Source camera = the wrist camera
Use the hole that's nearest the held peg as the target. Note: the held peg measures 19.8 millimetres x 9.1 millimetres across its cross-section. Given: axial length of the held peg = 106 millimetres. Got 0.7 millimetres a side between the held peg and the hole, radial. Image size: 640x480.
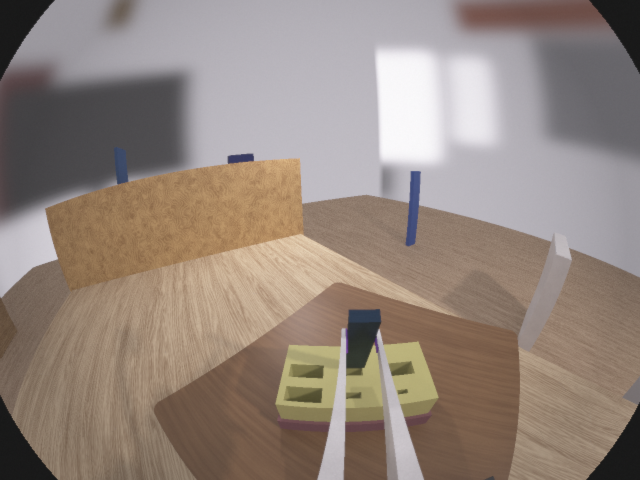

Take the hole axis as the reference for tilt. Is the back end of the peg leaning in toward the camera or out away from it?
toward
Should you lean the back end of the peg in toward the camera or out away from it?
away
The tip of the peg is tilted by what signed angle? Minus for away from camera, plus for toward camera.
-21°
